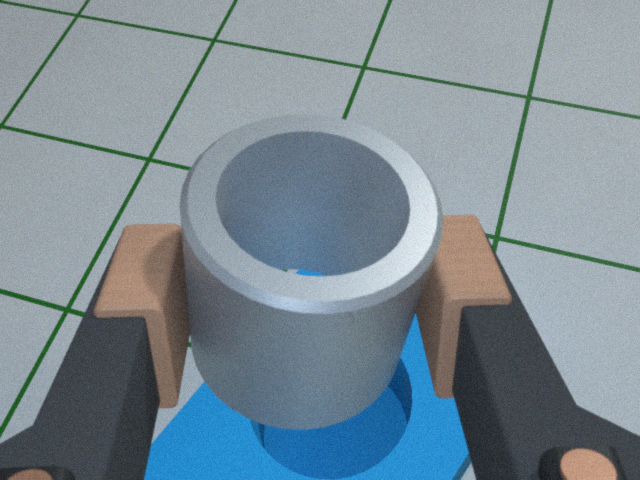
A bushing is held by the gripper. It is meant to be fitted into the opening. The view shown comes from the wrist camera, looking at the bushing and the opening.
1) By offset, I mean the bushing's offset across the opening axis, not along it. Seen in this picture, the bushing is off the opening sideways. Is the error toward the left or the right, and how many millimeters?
Toward the left, 4 mm
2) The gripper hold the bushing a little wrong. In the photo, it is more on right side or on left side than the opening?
Left side
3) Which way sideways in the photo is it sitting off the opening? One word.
left
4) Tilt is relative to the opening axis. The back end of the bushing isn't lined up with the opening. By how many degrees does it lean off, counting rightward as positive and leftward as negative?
+10°
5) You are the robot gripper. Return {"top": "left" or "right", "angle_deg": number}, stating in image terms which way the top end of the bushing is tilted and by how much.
{"top": "right", "angle_deg": 10}
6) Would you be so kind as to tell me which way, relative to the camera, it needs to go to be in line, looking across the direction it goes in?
Away from the camera
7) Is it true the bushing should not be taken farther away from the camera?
No
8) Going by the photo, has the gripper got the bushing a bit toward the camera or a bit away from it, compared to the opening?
A bit toward the camera, 6 mm.
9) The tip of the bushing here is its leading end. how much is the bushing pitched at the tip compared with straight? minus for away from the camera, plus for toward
+6°
